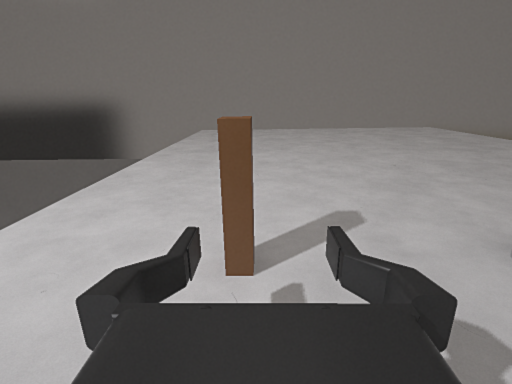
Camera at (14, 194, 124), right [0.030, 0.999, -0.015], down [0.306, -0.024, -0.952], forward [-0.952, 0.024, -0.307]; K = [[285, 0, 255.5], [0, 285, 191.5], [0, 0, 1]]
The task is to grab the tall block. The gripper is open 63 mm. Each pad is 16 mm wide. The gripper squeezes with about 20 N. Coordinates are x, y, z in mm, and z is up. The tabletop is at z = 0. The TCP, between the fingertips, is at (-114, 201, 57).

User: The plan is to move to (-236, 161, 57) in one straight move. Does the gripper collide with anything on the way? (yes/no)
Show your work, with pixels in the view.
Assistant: Path of the gripper's tip: (263, 241) to (212, 179)
Height above the table: 57 mm to 57 mm
After 112 mm, a finger hits the tall block at (253, 184).
Answer: yes

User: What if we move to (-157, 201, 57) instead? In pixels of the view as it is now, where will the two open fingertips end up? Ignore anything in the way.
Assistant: (211, 210) and (309, 209)

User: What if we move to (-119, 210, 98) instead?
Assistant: (216, 158) and (348, 156)

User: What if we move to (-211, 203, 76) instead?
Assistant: (220, 162) and (298, 161)
